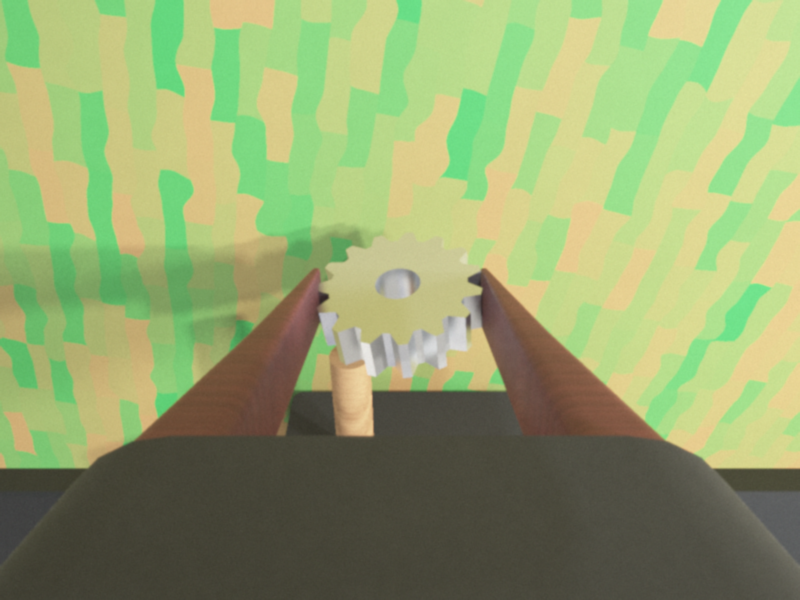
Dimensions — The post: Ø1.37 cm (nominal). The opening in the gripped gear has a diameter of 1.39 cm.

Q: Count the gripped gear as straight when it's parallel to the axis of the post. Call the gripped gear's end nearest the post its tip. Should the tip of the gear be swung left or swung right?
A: It should be swung left.
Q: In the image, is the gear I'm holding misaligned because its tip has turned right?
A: Yes
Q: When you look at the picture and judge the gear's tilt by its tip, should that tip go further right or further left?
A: The tip should go further left.
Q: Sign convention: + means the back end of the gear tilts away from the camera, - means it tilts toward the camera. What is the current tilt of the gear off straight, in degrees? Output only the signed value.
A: -6
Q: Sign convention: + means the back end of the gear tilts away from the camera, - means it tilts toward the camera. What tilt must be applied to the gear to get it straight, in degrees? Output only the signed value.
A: +6
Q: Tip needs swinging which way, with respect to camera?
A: Toward the camera.
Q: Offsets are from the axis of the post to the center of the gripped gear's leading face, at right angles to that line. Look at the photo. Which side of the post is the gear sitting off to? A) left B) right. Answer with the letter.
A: B
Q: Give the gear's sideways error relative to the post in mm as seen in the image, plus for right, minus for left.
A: +17.6 mm
